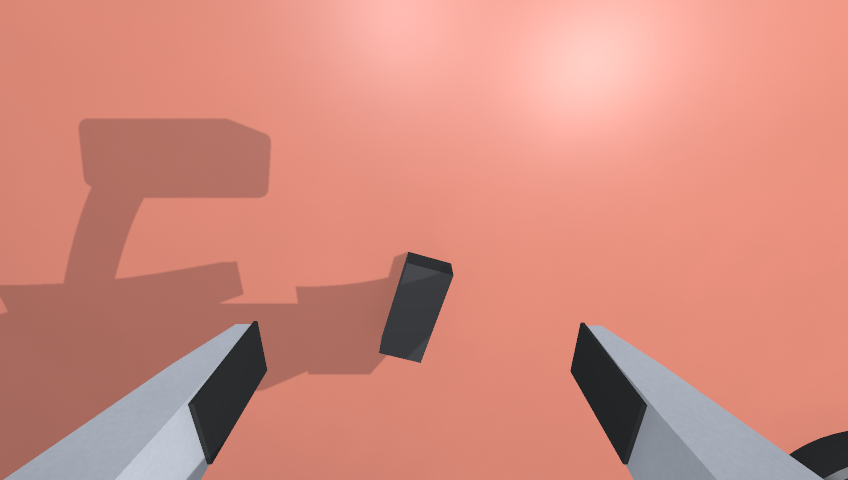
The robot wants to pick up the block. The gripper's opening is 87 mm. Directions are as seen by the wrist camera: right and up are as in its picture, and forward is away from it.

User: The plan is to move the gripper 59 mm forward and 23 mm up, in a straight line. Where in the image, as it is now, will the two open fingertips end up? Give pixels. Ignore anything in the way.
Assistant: (324, 254) and (515, 255)

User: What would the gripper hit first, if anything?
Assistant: Nothing
